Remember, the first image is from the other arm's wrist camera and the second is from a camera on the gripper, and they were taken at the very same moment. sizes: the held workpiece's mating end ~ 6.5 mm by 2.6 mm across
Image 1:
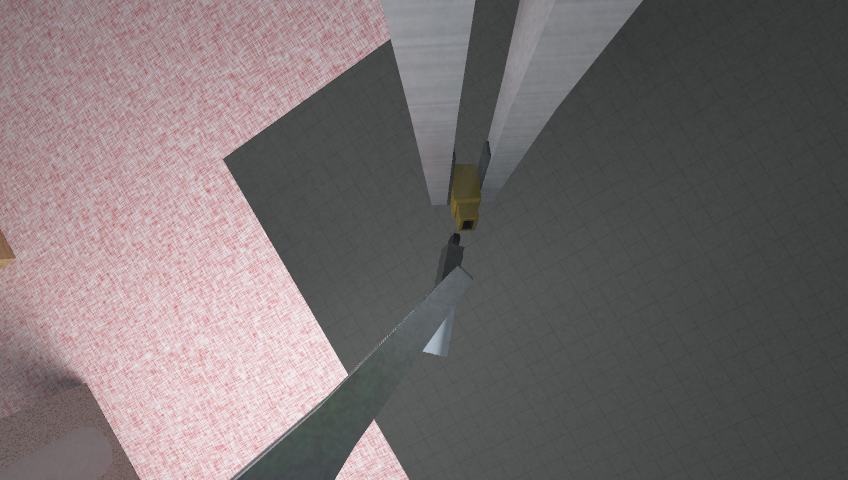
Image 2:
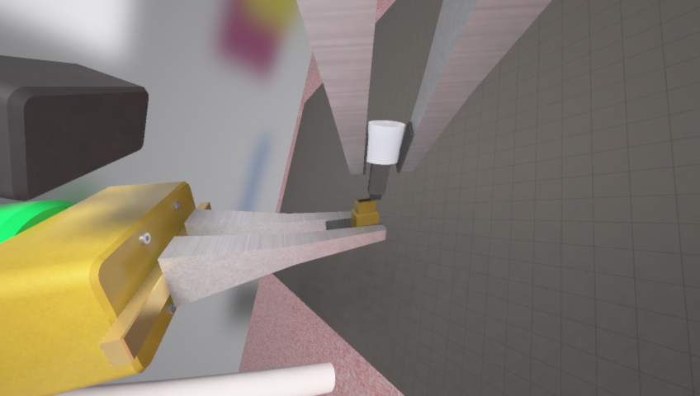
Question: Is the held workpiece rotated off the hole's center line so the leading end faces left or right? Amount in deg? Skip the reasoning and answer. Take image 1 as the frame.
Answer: right, 15 degrees

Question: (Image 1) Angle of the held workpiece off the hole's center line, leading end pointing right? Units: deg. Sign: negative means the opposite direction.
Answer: 15

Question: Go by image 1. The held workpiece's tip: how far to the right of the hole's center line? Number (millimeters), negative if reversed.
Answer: -5.4

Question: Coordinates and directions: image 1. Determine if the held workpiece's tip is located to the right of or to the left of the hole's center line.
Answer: left

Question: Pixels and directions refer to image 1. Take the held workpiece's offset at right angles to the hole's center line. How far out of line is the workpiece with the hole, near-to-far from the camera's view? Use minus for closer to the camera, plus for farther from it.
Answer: +3.7 mm

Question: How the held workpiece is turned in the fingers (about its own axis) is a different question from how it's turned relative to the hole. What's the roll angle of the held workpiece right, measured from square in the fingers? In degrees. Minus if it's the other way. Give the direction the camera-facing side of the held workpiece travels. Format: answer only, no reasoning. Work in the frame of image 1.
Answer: 1
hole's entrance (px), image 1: (467, 225)
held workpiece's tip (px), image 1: (454, 235)
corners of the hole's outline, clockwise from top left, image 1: (464, 221), (473, 220), (471, 229), (462, 229)
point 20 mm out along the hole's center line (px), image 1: (474, 275)
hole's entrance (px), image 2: (364, 200)
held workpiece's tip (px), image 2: (375, 198)
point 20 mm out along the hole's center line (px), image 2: (364, 167)
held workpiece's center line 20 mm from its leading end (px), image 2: (379, 168)
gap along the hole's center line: 2.1 mm
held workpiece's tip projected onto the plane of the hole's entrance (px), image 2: (374, 202)
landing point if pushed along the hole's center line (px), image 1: (454, 230)

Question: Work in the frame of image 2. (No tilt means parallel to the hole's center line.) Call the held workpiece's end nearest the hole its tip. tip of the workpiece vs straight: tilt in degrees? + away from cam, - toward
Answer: +14°
